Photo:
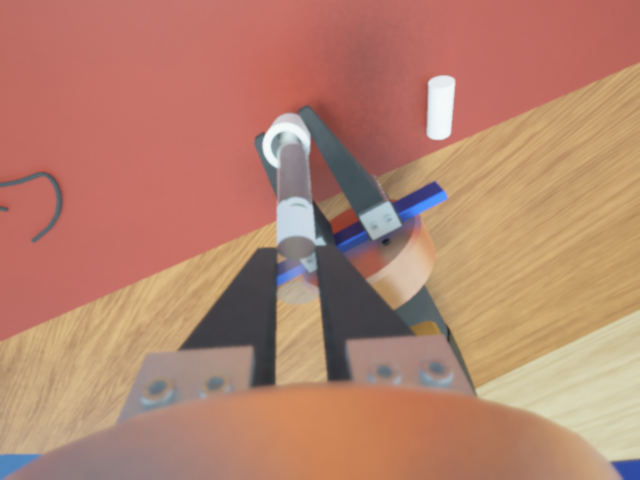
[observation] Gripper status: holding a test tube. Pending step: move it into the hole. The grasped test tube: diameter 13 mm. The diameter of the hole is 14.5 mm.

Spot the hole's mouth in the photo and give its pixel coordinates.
[286, 147]

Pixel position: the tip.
[292, 152]

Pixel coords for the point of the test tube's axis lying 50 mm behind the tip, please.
[296, 241]

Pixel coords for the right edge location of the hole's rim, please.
[303, 147]

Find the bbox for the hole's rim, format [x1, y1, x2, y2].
[270, 130, 302, 163]

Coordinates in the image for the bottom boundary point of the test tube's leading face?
[293, 163]

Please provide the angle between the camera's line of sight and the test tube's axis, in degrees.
36°

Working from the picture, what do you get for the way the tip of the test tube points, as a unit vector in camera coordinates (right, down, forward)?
[-0.08, -0.76, 0.64]

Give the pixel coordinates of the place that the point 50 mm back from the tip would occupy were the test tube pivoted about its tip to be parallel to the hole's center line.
[284, 189]

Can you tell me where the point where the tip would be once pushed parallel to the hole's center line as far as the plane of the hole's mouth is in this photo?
[293, 149]

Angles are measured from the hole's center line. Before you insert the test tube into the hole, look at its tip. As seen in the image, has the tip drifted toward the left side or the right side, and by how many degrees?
The left side, 3 degrees

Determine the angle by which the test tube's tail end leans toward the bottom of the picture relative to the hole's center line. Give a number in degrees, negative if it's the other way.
23

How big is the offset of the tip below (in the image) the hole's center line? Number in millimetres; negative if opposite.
1.2
